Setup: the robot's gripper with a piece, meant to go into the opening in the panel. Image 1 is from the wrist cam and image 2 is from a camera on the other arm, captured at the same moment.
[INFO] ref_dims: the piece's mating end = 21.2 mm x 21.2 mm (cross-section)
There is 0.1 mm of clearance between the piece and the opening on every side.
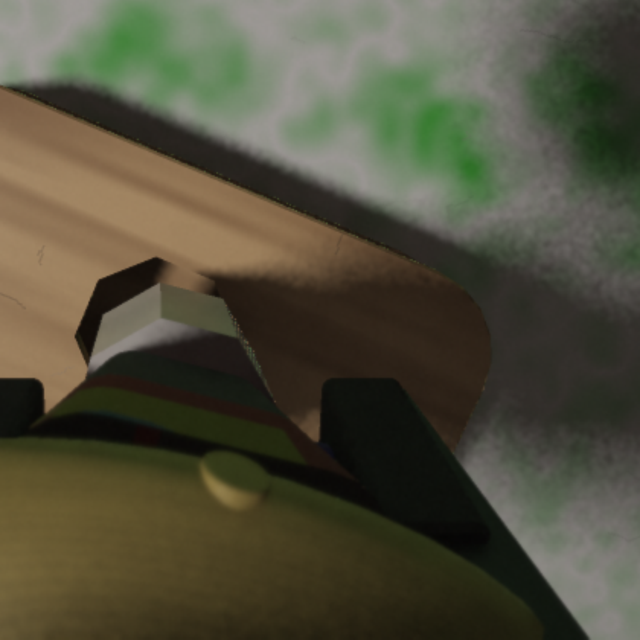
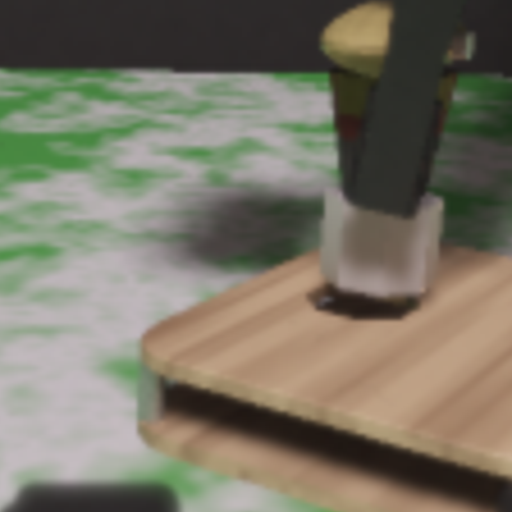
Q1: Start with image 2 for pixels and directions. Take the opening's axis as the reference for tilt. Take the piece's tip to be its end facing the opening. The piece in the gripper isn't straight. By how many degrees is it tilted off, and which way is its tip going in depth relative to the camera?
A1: 2.1°, tip toward the camera

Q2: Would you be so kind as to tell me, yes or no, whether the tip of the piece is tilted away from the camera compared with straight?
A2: No

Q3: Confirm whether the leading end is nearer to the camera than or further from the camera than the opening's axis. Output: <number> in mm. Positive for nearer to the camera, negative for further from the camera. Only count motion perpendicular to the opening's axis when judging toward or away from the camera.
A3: -2

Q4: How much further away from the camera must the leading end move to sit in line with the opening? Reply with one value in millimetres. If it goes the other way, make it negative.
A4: -2
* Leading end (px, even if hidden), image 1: (170, 361)
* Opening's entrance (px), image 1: (155, 337)
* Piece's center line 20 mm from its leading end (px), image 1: (174, 431)
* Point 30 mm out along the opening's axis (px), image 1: (142, 435)
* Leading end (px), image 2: (377, 280)
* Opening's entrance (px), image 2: (363, 300)
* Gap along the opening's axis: 4 mm
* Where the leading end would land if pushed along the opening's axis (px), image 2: (375, 298)
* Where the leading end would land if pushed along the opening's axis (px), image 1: (171, 352)
